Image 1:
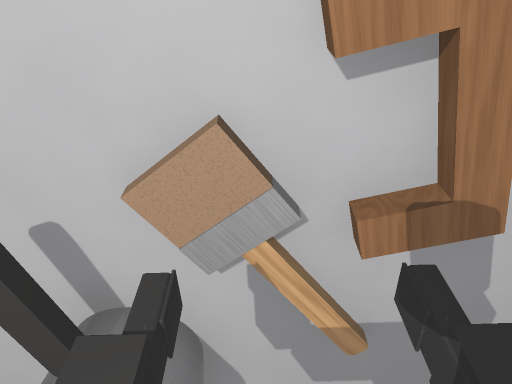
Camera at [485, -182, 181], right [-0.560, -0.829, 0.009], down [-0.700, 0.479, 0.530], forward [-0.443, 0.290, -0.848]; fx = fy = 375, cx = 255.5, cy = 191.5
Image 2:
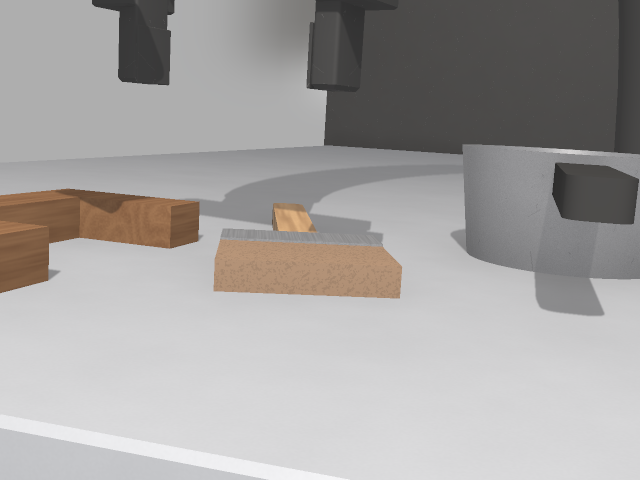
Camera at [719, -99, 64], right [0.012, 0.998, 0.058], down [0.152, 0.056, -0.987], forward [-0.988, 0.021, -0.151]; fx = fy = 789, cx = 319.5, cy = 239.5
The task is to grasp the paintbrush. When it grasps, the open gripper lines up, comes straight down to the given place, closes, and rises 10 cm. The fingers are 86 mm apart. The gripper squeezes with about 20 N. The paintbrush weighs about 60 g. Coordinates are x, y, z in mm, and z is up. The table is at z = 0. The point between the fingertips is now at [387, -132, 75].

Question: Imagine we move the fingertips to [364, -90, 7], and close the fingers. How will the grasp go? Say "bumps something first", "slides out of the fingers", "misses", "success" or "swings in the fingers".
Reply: success

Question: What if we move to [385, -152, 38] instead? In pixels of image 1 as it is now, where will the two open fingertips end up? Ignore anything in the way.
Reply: [226, 214] and [412, 208]

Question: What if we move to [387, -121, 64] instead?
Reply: [163, 279] and [363, 272]
